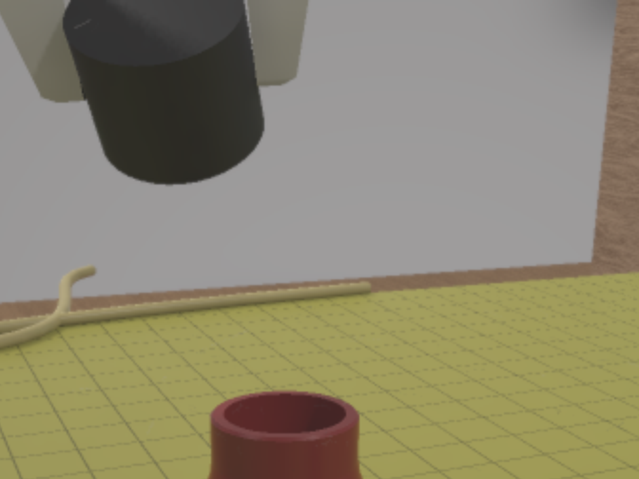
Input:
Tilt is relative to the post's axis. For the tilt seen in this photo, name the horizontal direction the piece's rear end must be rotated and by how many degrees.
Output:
Right, 8°
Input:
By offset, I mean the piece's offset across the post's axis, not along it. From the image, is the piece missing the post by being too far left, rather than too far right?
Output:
Yes
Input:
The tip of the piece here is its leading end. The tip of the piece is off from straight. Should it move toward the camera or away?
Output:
toward
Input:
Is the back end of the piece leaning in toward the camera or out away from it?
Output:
toward
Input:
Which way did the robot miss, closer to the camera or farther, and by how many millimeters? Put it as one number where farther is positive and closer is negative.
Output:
+34.4 mm
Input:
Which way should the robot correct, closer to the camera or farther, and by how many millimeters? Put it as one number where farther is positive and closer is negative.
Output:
-34.4 mm
